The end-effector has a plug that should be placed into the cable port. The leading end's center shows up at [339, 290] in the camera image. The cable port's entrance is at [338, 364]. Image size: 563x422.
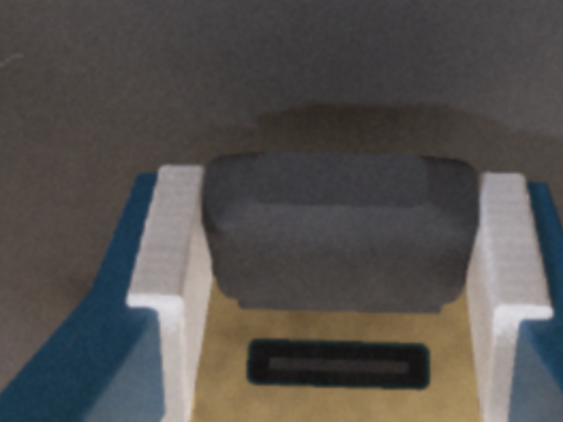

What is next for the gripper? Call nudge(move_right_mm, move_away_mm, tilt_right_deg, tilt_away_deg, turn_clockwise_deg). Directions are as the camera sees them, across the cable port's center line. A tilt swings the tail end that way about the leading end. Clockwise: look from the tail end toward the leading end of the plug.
nudge(0.0, 0.0, 0, 0, 0)
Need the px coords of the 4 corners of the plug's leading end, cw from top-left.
[239, 267], [441, 272], [442, 314], [237, 309]
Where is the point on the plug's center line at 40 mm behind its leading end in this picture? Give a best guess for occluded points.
[339, 188]
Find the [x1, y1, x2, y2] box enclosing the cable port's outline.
[250, 342, 425, 386]
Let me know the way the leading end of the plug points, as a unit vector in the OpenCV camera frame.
[0.05, 0.41, 0.91]
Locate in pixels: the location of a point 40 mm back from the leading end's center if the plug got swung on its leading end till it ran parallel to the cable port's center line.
[341, 189]
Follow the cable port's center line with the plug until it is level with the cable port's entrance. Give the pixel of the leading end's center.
[338, 364]
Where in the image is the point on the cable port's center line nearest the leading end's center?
[339, 290]
